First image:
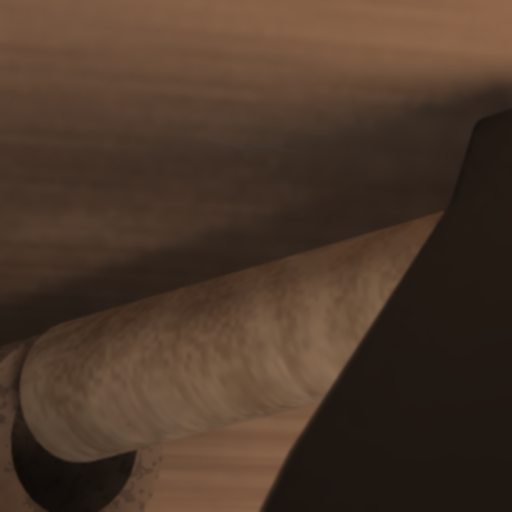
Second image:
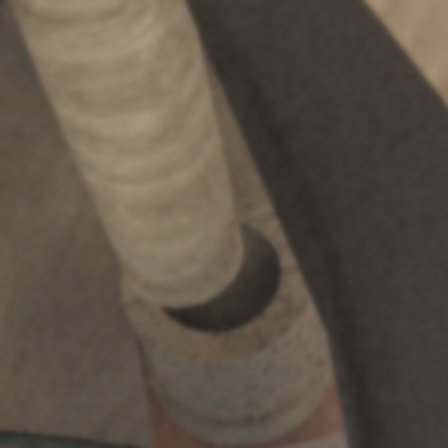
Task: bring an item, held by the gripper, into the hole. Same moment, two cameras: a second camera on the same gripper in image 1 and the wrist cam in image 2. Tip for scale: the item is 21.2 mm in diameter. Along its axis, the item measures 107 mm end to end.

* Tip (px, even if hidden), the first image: (72, 392)
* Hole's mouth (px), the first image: (79, 438)
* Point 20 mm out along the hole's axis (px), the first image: (193, 406)
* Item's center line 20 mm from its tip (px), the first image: (186, 361)
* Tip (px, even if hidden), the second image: (183, 258)
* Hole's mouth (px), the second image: (217, 275)
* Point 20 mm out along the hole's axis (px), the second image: (199, 218)
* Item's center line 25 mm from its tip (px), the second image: (160, 184)
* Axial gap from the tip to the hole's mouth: 0 mm
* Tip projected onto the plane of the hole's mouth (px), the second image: (184, 259)
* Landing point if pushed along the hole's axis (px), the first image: (71, 393)

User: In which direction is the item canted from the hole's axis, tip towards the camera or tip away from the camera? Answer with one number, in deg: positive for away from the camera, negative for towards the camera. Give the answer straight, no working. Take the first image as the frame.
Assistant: 0

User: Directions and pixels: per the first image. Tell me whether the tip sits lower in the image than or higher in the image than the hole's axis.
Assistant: Higher

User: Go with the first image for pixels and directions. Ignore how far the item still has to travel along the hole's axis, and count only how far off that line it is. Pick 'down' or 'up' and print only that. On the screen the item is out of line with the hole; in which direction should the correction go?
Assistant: down

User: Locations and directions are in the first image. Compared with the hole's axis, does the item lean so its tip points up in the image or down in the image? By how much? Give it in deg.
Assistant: 1° up

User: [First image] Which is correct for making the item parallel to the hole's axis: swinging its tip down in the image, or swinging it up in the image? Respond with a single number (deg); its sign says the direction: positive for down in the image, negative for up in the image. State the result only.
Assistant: 1

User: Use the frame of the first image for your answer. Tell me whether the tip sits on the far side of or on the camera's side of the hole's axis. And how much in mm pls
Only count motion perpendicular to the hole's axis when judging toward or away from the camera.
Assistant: 0 mm
